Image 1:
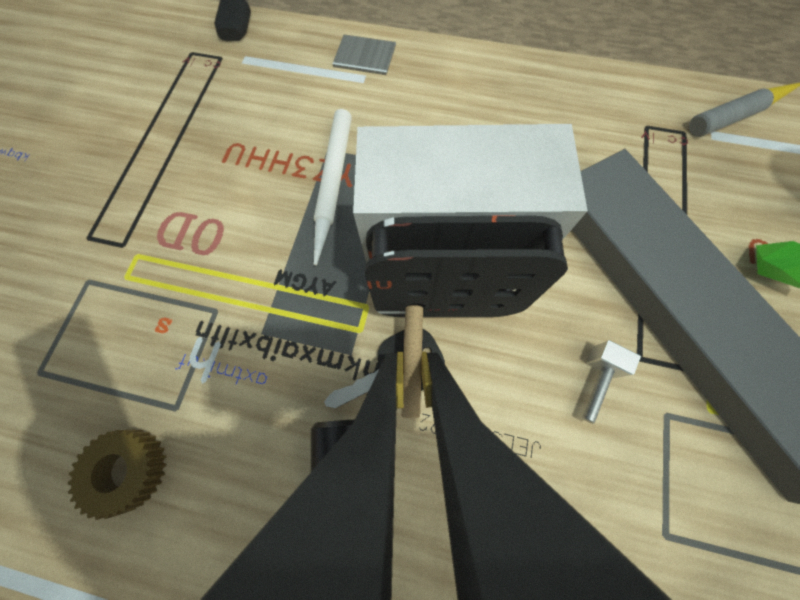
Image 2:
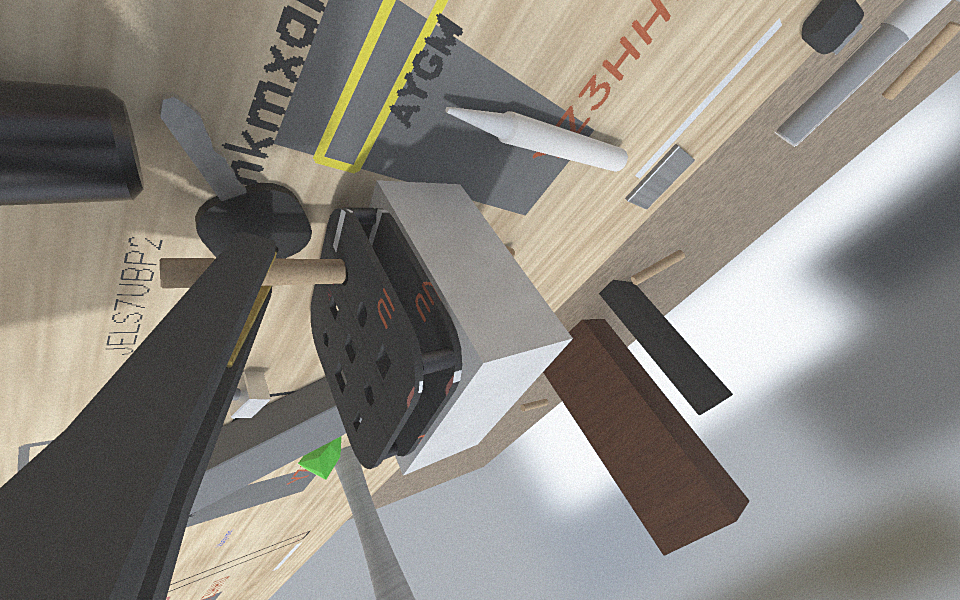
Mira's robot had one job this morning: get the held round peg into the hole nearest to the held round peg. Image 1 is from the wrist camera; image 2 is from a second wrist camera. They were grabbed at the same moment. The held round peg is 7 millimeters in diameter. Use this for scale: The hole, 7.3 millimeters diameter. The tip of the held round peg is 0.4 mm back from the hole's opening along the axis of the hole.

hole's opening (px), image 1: (416, 306)
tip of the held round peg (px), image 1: (414, 307)
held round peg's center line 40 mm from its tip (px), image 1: (410, 413)
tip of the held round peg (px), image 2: (342, 271)
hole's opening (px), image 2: (343, 273)
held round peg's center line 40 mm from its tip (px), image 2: (168, 273)
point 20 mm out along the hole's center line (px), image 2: (267, 280)
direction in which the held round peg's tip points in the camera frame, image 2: [0.80, -0.04, 0.60]
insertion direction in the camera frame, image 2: [0.79, -0.12, 0.60]
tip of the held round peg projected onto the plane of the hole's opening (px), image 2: (343, 271)
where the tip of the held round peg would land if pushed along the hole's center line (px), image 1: (414, 306)

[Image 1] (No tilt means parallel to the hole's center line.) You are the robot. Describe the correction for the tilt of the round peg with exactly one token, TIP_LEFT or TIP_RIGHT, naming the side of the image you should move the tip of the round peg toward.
TIP_LEFT

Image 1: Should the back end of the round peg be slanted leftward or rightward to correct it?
It should be slanted rightward.

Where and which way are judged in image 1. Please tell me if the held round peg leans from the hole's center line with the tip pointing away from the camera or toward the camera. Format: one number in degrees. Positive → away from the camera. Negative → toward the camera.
-4
